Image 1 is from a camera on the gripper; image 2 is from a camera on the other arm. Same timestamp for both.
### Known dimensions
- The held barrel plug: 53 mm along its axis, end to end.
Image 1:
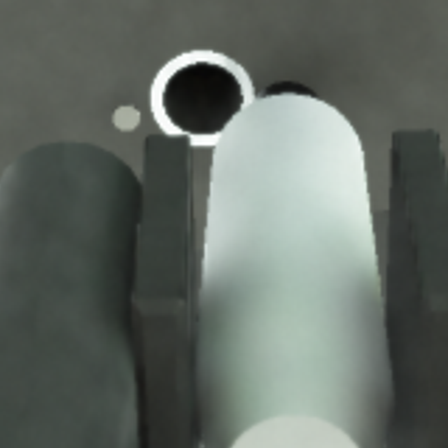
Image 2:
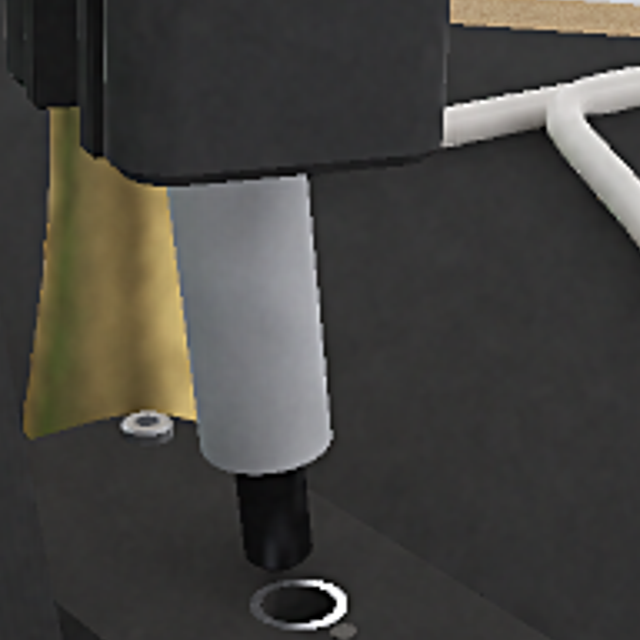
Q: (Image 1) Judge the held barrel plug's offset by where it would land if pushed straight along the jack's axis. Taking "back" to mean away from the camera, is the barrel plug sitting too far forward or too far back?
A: too far back
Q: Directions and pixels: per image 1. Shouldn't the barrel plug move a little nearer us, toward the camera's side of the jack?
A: Yes
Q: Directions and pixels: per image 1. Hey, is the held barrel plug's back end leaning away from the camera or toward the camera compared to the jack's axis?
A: toward
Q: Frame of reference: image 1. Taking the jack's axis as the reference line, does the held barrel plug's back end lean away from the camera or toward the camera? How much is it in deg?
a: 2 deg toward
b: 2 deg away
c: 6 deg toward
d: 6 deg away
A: c
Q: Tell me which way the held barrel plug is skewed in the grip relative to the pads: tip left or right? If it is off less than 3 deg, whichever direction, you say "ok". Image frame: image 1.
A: ok
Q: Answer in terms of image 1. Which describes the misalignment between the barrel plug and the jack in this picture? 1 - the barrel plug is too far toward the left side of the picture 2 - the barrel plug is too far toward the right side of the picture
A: 2
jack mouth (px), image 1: (202, 99)
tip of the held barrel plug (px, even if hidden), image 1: (286, 113)
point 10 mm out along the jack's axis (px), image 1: (201, 159)
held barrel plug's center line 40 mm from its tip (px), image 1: (291, 356)
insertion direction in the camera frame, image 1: [0.02, -0.50, 0.87]
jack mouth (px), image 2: (298, 604)
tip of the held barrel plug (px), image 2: (279, 558)
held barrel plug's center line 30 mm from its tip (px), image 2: (240, 216)
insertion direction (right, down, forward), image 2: [-0.04, 0.91, 0.42]
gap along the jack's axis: 1 mm
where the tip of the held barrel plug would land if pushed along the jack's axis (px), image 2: (279, 566)
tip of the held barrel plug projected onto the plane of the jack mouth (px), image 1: (286, 109)
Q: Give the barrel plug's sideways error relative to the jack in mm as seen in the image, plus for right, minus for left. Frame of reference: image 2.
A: -2 mm
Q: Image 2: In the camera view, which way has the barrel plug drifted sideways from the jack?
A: To the left
